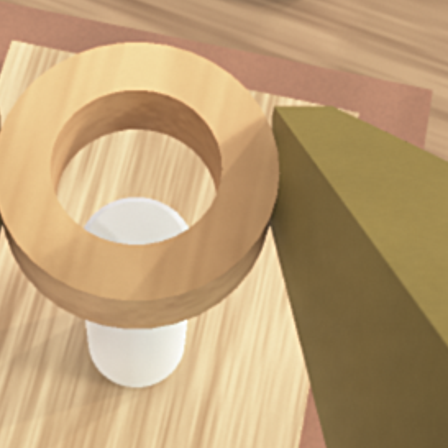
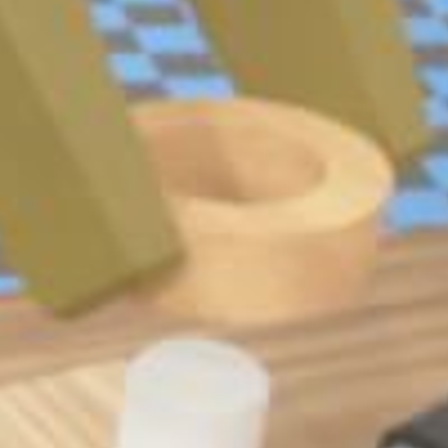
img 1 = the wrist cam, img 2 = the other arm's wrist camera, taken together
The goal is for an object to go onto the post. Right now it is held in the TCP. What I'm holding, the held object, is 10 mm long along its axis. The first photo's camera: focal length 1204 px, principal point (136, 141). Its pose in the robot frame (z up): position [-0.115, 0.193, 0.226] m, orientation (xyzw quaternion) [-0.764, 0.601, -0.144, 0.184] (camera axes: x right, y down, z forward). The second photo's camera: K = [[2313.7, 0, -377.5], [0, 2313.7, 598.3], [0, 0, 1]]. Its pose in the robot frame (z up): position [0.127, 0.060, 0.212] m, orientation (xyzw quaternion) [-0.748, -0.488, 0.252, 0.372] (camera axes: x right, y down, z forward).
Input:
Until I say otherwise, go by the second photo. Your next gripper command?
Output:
It's lined up and straight, so push it straight on.
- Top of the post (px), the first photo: (136, 247)
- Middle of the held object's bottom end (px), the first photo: (136, 201)
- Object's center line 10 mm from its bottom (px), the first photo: (136, 165)
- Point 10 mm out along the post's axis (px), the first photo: (135, 217)
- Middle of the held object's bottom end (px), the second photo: (218, 248)
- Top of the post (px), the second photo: (199, 368)
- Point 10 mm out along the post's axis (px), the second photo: (212, 290)
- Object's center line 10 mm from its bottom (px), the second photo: (231, 165)
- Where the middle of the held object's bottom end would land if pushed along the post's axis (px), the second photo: (199, 368)
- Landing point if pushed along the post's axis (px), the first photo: (136, 247)
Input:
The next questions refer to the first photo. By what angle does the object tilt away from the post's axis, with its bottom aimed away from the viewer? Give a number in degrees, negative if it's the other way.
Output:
0.0
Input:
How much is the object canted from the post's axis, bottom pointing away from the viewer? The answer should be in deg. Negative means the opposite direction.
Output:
0.0
